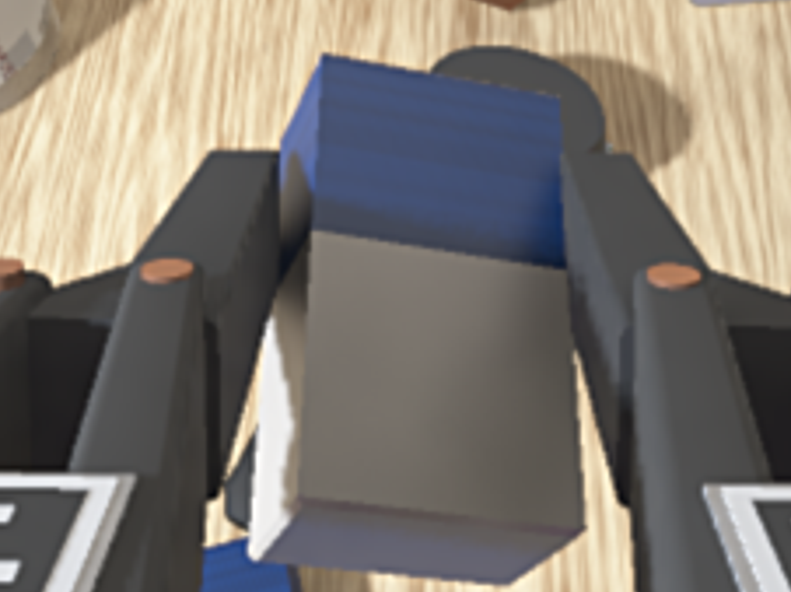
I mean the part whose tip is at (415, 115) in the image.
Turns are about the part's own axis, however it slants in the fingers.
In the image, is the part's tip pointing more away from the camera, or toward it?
away

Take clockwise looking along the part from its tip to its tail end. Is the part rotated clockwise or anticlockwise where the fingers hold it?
anticlockwise

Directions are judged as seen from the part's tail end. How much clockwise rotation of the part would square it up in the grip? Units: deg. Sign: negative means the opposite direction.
-18

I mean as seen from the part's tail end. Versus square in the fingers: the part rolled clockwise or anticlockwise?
clockwise
